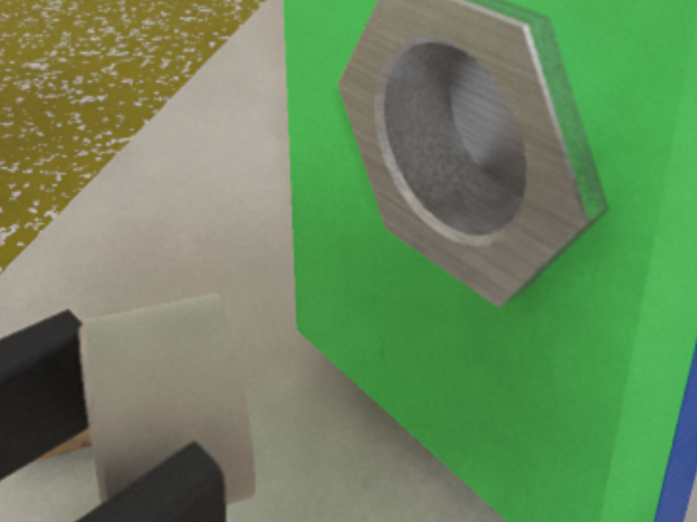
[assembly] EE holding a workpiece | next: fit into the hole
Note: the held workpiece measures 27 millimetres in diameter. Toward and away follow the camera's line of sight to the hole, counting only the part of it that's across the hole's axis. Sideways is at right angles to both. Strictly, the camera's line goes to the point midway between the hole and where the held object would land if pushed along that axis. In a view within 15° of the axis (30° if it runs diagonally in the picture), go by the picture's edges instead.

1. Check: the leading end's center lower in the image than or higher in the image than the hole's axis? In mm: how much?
lower, 18.6 mm

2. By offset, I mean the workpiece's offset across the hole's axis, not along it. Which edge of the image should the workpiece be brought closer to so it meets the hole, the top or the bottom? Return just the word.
top

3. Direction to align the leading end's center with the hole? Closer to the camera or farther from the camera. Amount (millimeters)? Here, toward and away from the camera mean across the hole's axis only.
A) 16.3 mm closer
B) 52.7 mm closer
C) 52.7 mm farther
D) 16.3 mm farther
A

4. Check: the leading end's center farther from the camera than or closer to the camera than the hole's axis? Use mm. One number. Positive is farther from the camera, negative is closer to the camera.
16.3

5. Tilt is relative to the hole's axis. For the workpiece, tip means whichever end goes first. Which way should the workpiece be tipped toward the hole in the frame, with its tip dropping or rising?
rising

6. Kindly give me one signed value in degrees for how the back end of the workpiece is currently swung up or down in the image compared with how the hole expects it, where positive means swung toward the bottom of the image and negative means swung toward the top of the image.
-14°

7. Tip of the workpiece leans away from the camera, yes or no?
No

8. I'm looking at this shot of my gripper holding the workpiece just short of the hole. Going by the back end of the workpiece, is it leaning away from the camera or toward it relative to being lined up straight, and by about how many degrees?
Away from the camera, 14°
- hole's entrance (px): (444, 143)
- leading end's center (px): (232, 393)
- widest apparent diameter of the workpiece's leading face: 207 px
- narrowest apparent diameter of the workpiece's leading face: 21 px
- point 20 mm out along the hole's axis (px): (337, 188)
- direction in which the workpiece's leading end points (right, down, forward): [0.94, -0.14, 0.32]
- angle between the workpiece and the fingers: 26°
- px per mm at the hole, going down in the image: 6.7
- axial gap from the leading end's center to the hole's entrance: 39.0 mm
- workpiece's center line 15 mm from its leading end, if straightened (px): (129, 449)
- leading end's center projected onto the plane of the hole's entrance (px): (441, 278)
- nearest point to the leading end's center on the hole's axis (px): (215, 240)
